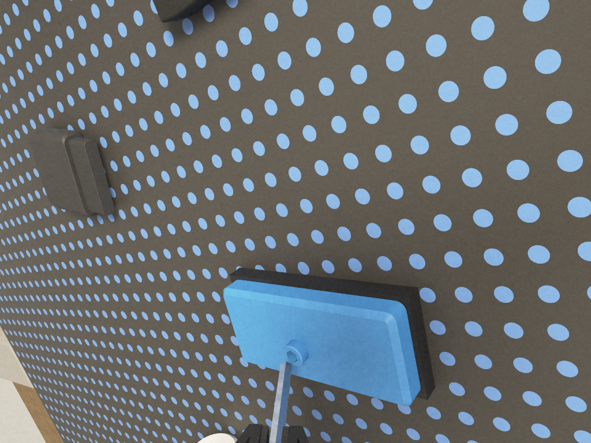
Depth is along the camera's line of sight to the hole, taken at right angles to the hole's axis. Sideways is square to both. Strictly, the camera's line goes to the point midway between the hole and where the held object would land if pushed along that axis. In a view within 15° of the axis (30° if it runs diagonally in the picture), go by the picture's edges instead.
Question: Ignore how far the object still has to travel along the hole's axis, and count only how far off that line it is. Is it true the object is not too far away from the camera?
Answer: No
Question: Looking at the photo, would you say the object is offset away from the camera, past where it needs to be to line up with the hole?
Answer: Yes
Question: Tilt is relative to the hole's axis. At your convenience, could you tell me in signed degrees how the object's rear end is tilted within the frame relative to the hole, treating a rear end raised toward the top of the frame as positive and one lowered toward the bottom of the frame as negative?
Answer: -21°
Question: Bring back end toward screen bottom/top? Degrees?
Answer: Toward screen top, 21°
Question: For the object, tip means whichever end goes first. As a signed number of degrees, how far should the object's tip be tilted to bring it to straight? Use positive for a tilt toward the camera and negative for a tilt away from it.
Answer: +28°
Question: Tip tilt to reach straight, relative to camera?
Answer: 28° toward the camera.
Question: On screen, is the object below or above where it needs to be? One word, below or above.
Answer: below
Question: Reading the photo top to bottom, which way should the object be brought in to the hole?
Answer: Toward the top
